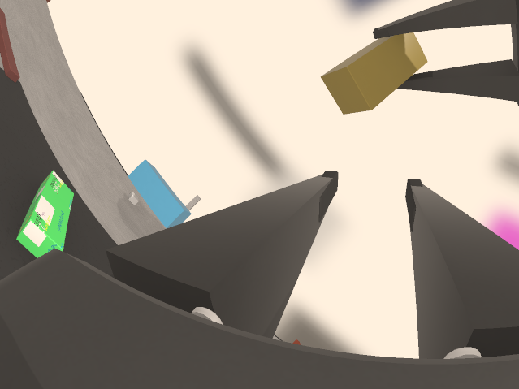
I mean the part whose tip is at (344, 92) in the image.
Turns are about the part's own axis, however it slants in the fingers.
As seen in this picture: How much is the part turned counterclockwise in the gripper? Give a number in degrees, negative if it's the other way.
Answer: 16
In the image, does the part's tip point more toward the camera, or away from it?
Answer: toward
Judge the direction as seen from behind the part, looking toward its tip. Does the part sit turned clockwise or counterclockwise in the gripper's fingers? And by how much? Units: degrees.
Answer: 16° clockwise
